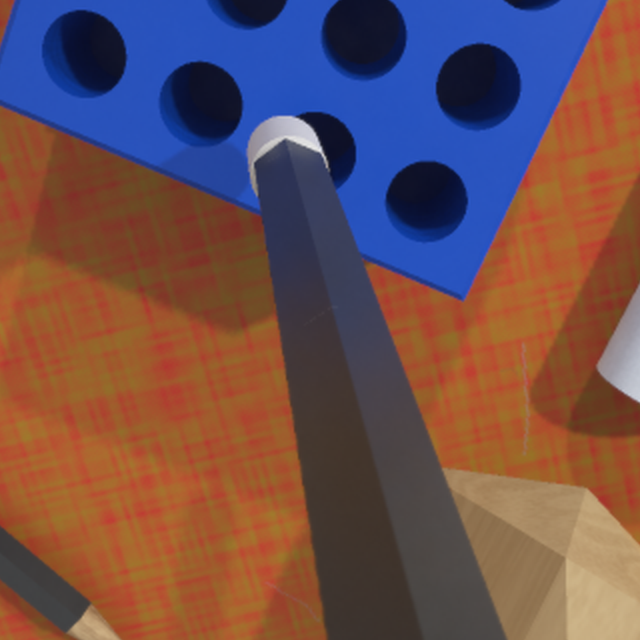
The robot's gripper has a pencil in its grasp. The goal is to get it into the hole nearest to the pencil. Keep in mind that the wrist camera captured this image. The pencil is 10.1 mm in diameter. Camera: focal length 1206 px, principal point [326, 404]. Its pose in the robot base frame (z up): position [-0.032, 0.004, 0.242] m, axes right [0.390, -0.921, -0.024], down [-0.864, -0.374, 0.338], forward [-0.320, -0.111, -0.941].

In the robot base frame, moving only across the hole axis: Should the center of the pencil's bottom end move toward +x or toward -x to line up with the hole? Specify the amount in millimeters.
-x, 0.6 mm
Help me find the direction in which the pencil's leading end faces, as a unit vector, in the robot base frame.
[0.04, 0.14, -0.99]
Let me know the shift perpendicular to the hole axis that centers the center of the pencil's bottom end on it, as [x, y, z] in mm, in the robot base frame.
[-0.6, -4.5, 0.0]
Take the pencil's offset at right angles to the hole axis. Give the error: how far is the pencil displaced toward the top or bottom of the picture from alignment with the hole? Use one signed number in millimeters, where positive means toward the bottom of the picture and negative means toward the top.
-2.3 mm
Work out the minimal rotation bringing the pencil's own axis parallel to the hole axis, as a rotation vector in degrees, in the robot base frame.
[-8, 2, 0]
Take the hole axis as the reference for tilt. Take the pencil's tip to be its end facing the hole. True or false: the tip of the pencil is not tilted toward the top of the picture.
False
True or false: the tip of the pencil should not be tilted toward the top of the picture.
True
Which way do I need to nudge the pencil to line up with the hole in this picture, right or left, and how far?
Right, 3.9 mm
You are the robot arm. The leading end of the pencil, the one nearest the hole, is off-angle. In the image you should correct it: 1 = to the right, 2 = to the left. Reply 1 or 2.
1
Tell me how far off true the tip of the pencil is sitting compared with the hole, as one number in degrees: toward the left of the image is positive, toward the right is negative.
7°
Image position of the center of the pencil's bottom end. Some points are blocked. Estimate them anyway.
[283, 150]
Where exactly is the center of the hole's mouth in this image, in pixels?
[314, 154]
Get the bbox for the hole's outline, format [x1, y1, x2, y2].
[273, 111, 356, 195]
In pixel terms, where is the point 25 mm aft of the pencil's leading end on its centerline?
[295, 198]
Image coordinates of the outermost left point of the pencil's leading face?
[254, 151]
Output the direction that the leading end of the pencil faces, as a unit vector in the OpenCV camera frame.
[-0.09, -0.42, 0.90]
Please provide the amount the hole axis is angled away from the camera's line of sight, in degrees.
8 deg
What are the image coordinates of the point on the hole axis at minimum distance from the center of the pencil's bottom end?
[311, 167]
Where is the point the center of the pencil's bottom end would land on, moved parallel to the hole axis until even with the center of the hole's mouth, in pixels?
[288, 138]
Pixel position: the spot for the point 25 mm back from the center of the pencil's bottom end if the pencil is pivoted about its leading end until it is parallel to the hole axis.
[271, 180]
